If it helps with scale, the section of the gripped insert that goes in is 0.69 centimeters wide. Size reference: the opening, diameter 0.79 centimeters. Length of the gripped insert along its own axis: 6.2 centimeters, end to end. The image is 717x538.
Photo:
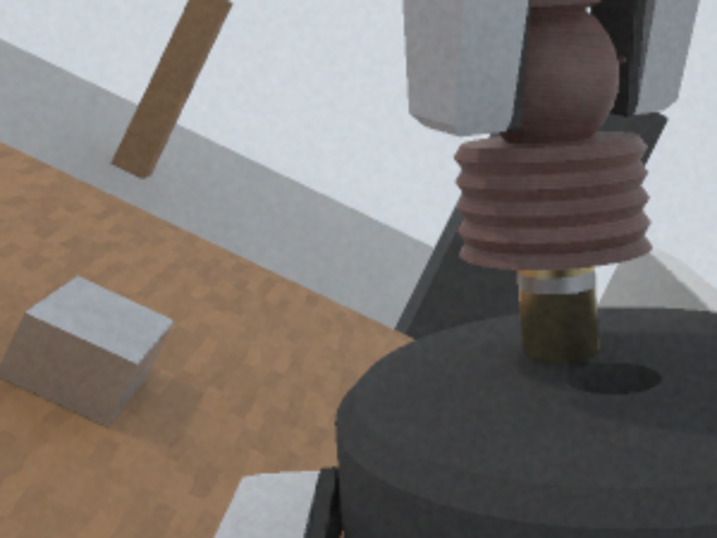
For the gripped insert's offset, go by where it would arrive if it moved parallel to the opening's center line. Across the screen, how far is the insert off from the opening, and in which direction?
4.3 mm to the left
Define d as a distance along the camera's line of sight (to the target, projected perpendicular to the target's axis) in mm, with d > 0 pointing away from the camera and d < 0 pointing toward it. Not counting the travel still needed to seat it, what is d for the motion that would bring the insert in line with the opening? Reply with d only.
-5.4
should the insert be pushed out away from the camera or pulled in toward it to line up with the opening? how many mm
pulled in toward the camera, 5.4 mm
